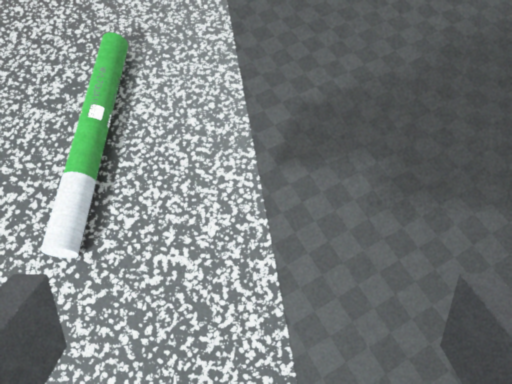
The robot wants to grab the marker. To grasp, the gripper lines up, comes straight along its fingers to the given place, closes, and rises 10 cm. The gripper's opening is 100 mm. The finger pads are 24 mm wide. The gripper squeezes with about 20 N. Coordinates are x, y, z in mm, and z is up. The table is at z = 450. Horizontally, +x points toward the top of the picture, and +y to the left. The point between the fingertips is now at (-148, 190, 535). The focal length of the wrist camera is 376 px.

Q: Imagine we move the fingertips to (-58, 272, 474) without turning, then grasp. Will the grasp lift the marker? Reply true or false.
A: false

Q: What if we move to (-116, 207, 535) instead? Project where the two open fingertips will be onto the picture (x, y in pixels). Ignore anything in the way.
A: (25, 199) and (367, 199)

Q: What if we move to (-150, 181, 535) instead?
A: (95, 320) and (489, 319)

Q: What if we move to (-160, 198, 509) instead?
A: (63, 366) and (391, 365)

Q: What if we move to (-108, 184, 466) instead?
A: (161, 244) and (374, 244)

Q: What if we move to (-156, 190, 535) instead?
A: (50, 346) and (456, 345)

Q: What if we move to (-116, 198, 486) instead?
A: (113, 248) and (356, 248)

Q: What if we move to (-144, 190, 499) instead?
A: (109, 314) and (398, 314)
